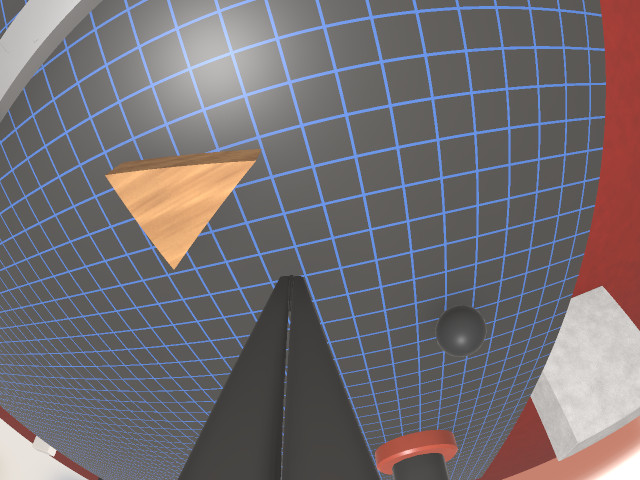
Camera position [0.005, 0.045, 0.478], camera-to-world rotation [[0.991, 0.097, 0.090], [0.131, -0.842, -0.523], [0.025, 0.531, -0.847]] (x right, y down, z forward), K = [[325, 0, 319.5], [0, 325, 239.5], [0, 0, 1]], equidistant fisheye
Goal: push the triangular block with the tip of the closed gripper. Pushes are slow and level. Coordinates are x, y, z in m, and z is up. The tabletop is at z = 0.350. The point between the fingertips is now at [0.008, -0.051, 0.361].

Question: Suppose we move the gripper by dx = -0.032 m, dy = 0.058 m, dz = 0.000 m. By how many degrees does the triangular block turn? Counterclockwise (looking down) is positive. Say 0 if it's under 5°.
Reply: 28

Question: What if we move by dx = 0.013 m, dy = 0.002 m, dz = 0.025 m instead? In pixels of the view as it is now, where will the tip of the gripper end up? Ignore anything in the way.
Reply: [322, 318]
